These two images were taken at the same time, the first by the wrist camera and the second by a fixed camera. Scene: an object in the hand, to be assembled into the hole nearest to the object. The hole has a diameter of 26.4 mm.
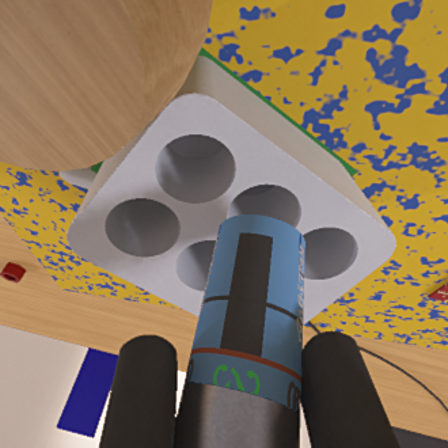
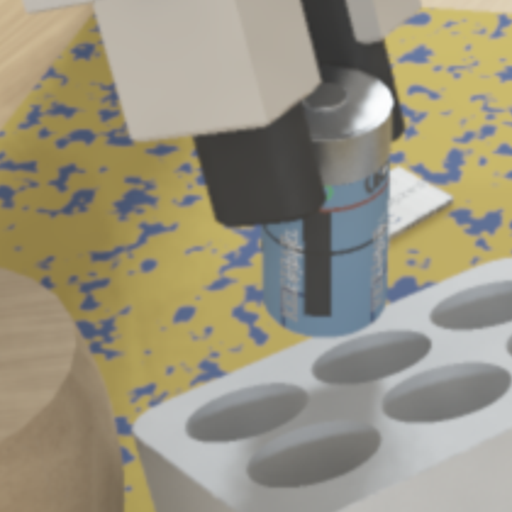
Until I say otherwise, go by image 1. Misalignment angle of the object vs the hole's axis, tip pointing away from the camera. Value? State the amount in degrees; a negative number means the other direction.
-17
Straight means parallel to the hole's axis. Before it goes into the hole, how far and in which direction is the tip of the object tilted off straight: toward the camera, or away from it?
17° toward the camera
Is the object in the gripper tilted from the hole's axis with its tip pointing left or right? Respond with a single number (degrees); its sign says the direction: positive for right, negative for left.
19
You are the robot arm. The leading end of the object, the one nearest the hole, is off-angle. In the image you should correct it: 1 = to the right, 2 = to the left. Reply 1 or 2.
2
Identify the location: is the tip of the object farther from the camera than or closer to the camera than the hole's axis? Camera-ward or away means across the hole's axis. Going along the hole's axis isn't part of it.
Closer
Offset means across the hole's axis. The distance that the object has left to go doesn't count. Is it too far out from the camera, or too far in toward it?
Too far in toward the camera, 6 mm.
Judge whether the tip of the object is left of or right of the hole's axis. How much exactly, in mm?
Left, 3 mm
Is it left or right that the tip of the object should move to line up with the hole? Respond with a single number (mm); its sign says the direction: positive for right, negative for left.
3
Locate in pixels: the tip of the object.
[260, 237]
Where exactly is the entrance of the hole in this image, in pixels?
[264, 215]
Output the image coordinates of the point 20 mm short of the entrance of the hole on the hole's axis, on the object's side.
[275, 259]
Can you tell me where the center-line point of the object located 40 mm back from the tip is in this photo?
[239, 405]
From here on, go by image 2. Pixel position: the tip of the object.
[324, 297]
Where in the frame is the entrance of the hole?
[371, 356]
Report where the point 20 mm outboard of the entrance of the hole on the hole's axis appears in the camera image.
[349, 270]
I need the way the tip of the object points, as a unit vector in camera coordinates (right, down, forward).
[0.01, 0.81, 0.59]
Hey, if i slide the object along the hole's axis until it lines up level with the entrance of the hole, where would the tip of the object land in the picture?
[342, 366]
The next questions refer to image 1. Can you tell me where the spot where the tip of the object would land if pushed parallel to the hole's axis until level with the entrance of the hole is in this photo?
[253, 204]
